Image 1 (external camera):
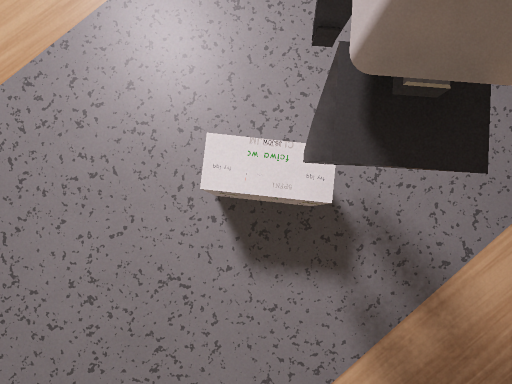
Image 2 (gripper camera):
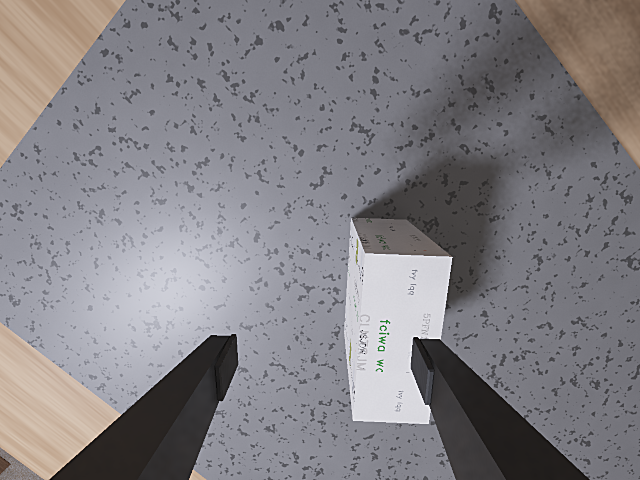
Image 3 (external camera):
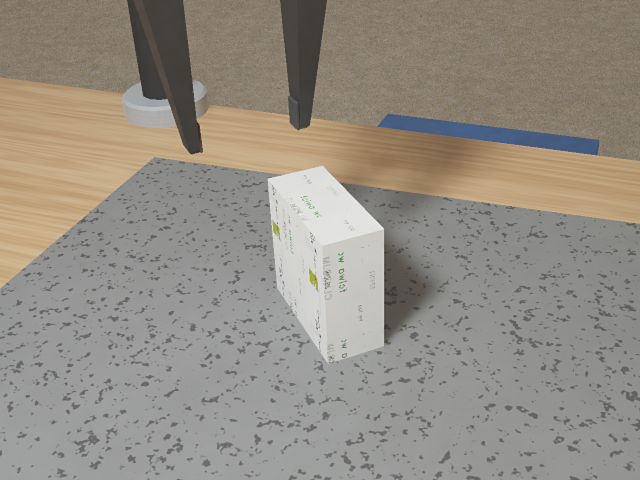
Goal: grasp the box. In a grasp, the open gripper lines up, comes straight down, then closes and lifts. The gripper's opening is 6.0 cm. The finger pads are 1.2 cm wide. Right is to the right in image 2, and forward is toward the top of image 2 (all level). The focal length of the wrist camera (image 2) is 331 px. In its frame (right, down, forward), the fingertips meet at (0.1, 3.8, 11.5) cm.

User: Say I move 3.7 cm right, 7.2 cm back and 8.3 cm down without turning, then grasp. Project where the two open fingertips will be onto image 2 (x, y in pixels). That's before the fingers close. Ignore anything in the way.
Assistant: (335, 375) and (429, 377)

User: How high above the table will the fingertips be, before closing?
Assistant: 4.9 cm

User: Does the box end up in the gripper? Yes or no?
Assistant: Yes
